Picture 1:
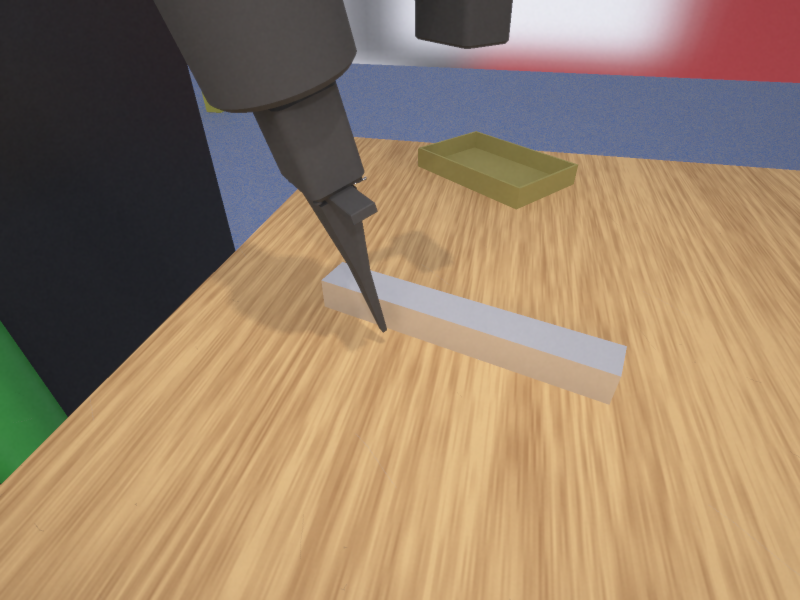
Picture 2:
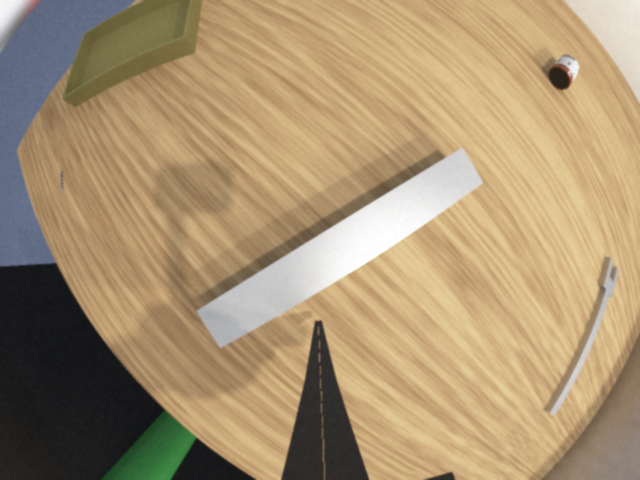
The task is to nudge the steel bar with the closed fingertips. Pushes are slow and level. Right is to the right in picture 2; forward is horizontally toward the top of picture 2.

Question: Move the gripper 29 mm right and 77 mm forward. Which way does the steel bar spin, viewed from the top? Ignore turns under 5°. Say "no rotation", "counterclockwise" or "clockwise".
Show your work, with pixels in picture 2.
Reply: The push goes from (318, 322) to (361, 211).
In picture 2, it goes mostly up.
The center of mass is at (346, 244).
The push's line passes through the center of mass.
Pushing up, through the center of mass, slides it with almost no turn.
Answer: no rotation
